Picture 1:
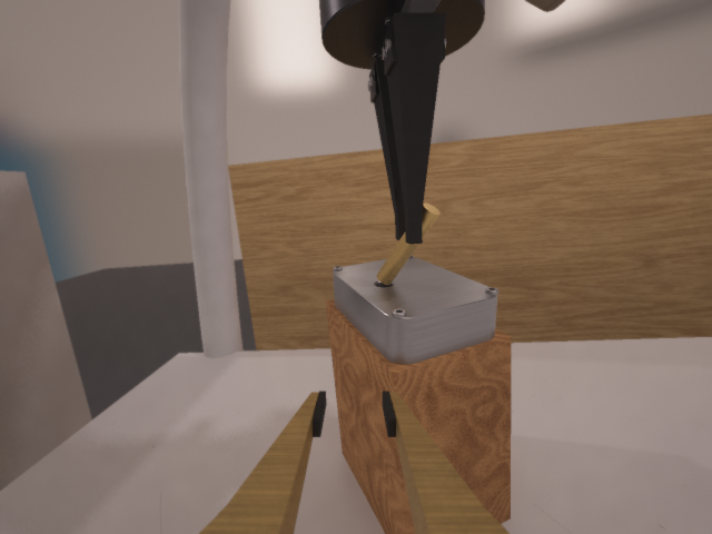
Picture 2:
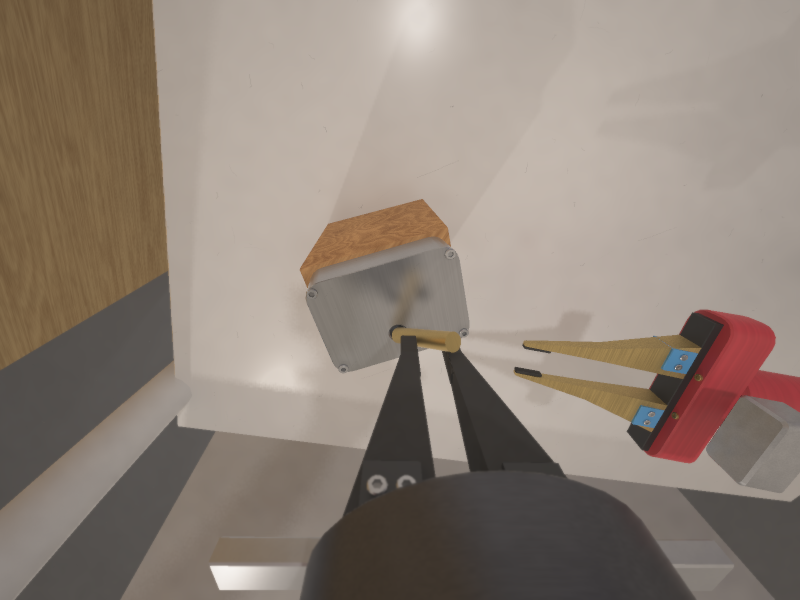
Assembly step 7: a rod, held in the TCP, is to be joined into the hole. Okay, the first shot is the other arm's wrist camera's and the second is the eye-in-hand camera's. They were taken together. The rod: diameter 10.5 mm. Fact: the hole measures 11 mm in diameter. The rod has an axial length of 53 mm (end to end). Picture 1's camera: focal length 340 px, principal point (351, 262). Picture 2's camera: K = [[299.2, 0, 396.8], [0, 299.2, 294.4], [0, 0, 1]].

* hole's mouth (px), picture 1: (384, 283)
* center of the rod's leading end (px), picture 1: (384, 278)
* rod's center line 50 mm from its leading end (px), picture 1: (428, 214)
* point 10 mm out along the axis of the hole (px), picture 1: (383, 268)
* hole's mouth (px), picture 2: (398, 332)
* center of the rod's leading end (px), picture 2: (398, 335)
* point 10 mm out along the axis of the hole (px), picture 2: (400, 341)
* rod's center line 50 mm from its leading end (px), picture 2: (448, 341)
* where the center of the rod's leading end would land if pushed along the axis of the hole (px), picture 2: (398, 332)
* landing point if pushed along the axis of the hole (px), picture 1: (384, 283)
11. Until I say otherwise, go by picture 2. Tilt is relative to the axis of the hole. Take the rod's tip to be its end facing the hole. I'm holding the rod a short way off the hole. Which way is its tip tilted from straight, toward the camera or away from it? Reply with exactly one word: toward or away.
away
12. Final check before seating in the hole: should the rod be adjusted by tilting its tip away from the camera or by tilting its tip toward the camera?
It should be adjusted by tilting its tip 21° toward the camera.
